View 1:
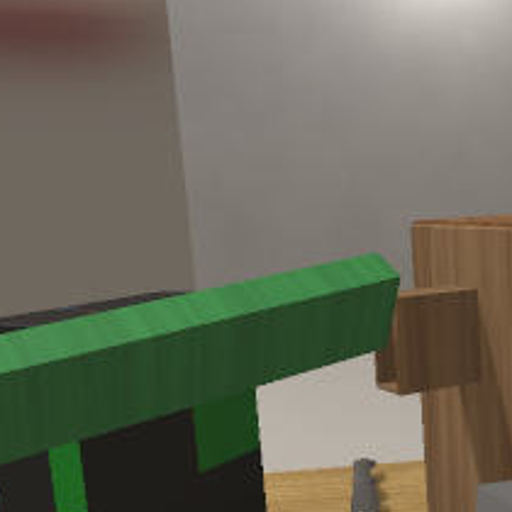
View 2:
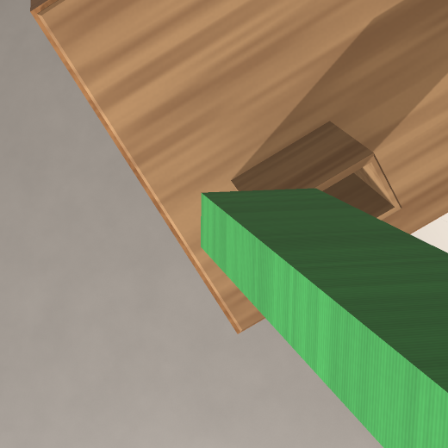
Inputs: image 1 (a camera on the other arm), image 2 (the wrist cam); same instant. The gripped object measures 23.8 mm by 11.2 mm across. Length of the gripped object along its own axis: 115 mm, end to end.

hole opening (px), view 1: [384, 344]
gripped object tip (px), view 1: [384, 300]
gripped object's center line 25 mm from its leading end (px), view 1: [299, 322]
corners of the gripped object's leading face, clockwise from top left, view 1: [380, 256], [401, 276], [387, 342], [368, 322]
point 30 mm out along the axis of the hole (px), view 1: [280, 359]
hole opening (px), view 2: [332, 215]
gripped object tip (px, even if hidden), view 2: [257, 216]
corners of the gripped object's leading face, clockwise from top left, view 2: [204, 195], [310, 191], [308, 236], [203, 241]
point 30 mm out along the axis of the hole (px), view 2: [391, 276]
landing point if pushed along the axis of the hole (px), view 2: [251, 208]
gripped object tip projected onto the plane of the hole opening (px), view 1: [399, 298]
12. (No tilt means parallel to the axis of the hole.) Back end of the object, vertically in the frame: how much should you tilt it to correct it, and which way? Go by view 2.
9°, down
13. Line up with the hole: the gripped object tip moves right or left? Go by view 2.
right
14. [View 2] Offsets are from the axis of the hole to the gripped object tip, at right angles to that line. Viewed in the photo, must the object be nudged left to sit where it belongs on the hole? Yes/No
No
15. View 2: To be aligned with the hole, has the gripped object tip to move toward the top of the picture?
no
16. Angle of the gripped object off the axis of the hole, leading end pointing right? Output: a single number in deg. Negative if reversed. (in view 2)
-2
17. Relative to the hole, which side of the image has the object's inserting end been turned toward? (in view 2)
Left
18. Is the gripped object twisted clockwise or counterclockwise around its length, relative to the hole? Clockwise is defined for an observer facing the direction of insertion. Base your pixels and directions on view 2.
clockwise
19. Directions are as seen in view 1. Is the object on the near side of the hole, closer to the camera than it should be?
Yes
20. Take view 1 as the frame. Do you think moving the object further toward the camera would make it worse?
Yes
